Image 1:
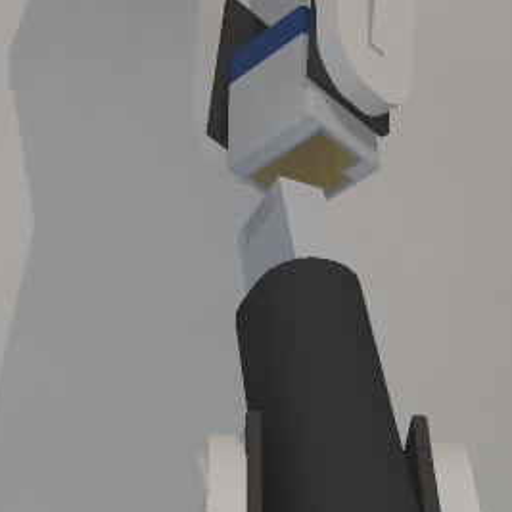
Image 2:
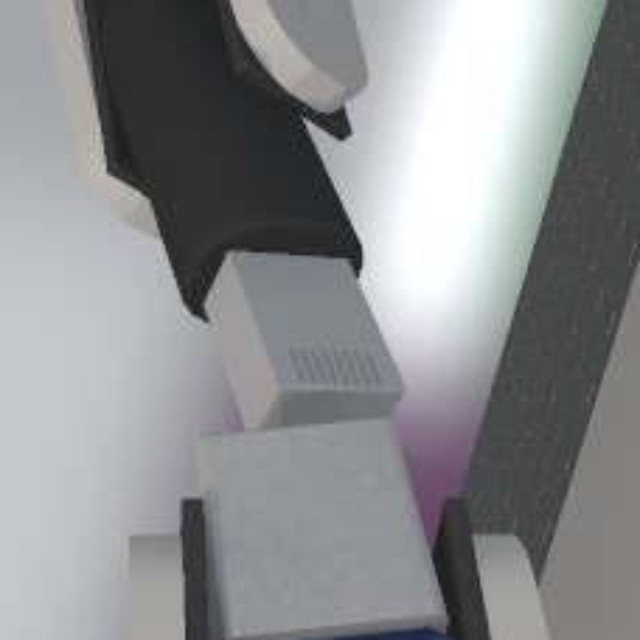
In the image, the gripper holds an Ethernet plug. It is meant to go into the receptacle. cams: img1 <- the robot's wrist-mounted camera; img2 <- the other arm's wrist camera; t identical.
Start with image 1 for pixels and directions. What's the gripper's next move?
Tilt the Ethernet plug's tail end 7° left, pivoting on its tip. Turn it 19° clockwise, as seen from its tail end. Shift the Ethernet plug 3.5 mm right and 2.6 mm toward the camera. Then guide it straight in.
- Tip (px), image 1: (279, 210)
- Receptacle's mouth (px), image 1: (303, 168)
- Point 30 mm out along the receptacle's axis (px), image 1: (314, 362)
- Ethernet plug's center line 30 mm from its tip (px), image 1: (318, 409)
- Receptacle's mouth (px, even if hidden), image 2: (287, 478)
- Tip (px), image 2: (329, 416)
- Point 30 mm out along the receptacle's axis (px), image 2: (226, 191)
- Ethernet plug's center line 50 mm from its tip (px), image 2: (177, 34)
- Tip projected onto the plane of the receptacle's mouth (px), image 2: (342, 471)
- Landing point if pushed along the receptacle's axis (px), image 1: (278, 182)
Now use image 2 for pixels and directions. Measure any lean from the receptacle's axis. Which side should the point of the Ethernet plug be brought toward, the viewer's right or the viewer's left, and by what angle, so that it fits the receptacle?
The viewer's left, 7°
